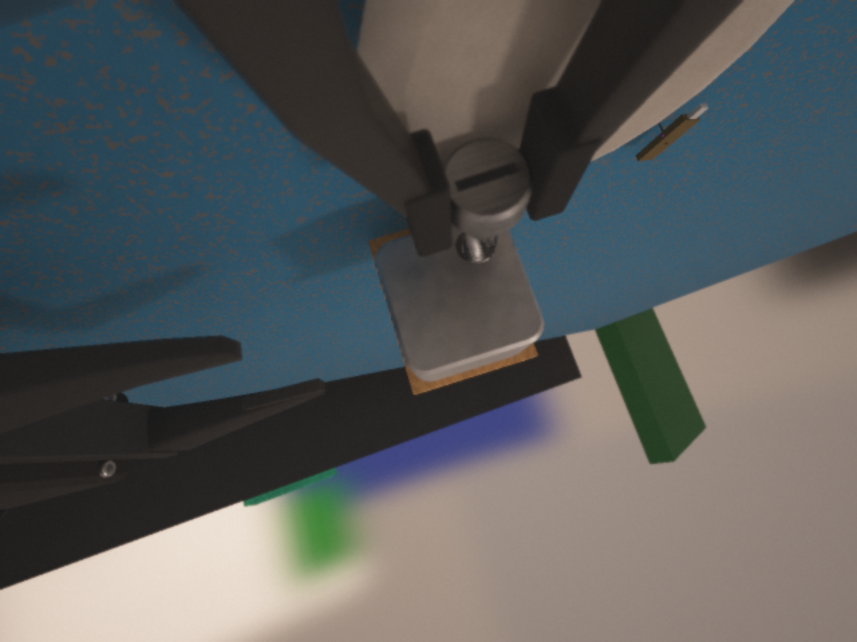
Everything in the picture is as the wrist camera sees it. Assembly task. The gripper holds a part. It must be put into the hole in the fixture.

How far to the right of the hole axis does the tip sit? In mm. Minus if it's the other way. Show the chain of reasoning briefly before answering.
Tip at (478,247), hole at (473,245)
Gap along the axis ≈ 0.3 mm
Pushed straight in, it lands at (478,248)
Its miss has a component of 5.4 px right
Scale that way ≈ 2.83 px/mm
Offset = 5.4 / 2.83 = 1.9 mm
So: 1.9
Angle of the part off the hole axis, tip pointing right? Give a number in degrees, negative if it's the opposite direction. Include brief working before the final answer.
Tip at (478,247)
30 mm back along its center line: (483,207)
If it were straight, that would be at (486,206)
The difference has a component of 3.3 px left
At about 3.58 px/mm, that's 3.3 / 3.58 = 0.9 mm
Its tail end leans asin(0.9 / 30) = 2° that way, so its tip points right
So: 2
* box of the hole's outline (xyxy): [455, 228, 491, 261]
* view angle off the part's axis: 22°
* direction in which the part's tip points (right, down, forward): [0.08, 0.20, 0.98]
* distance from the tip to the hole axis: 2.1 mm
